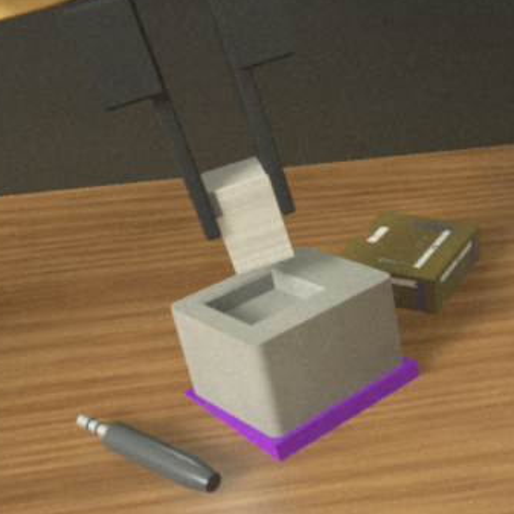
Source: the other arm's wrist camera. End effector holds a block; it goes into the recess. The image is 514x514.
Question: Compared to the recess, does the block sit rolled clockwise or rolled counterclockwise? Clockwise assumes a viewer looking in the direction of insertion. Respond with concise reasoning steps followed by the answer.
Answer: Across its tip, its midline runs from (233, 265) to (288, 246)
Matched to the recess, that would run from (238, 269) to (283, 242)
So it's rolled about 26° clockwise
So: Clockwise
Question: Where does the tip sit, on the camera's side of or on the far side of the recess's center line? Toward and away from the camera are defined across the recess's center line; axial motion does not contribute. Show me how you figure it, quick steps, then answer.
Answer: Tip at (261, 255), recess at (262, 295)
Gap along the axis ≈ 7.5 mm
Pushed straight in, it lands at (266, 280)
Its miss has a component of 14.0 px away from the camera
Scale that way ≈ 1.45 px/mm
Offset = 14.0 / 1.45 = 9.7 mm
So: Far side
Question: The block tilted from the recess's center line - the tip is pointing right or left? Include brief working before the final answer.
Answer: Tip at (261, 255)
20 mm back along its center line: (238, 190)
If it were straight, that would be at (245, 187)
The difference has a component of 8.2 px left
At about 3.81 px/mm, that's 8.2 / 3.81 = 2.2 mm
Its back end leans asin(2.2 / 20) = 6° that way, so its tip points right
So: Right
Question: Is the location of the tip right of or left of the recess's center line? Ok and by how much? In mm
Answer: Right, 2.2 mm
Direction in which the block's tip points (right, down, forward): [0.20, 0.81, 0.55]
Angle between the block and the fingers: 0 deg
